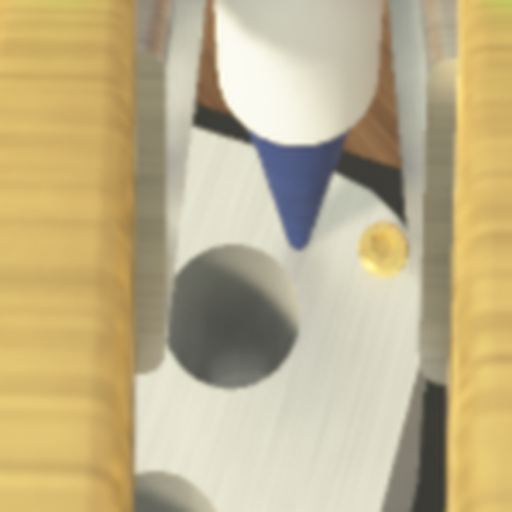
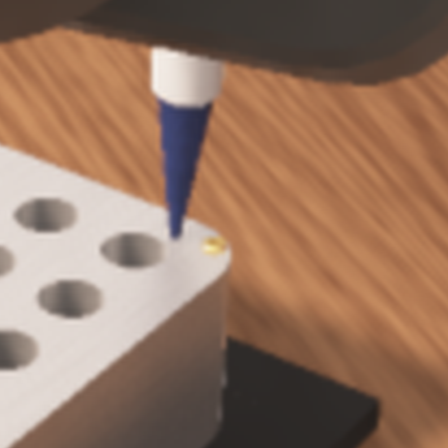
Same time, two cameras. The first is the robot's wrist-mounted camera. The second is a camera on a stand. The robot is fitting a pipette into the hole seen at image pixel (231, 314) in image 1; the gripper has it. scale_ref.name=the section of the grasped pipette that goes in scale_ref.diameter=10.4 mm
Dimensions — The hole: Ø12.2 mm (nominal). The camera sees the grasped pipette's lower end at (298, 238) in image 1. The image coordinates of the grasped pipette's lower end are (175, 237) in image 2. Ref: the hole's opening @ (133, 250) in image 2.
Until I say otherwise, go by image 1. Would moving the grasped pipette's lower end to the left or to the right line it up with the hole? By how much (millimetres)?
6.5 mm left
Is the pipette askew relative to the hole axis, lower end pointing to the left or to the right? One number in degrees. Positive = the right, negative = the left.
-1
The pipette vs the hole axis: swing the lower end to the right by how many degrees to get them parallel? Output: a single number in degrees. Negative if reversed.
1
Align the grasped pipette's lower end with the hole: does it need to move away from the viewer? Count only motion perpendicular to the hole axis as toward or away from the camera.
No
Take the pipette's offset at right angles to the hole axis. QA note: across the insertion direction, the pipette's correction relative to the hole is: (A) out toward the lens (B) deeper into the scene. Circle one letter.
A
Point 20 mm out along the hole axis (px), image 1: (219, 217)
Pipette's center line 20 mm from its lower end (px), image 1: (298, 137)
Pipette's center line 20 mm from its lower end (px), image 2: (182, 144)
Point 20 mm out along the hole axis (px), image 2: (137, 156)
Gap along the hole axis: 0.2 mm
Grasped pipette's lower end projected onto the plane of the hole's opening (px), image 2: (174, 237)
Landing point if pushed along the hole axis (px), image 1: (298, 239)
